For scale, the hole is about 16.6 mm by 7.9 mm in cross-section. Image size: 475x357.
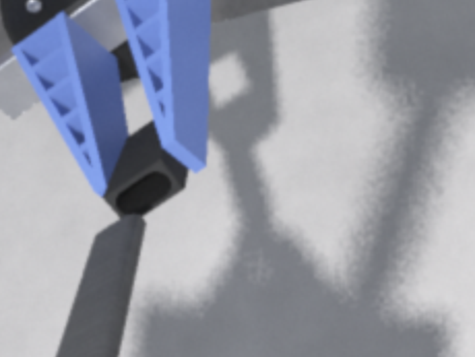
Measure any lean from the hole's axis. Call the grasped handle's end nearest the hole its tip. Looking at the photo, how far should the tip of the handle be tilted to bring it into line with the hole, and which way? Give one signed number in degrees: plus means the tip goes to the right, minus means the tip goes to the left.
1.7°

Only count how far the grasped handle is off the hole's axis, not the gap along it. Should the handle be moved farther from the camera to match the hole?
No

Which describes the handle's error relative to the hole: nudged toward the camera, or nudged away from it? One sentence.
It's nudged away from the camera.

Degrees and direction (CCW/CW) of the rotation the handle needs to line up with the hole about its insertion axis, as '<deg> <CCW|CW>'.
4.5 CCW

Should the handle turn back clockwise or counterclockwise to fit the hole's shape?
counterclockwise

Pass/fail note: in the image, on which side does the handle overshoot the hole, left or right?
Left

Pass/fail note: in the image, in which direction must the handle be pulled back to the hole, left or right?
Right
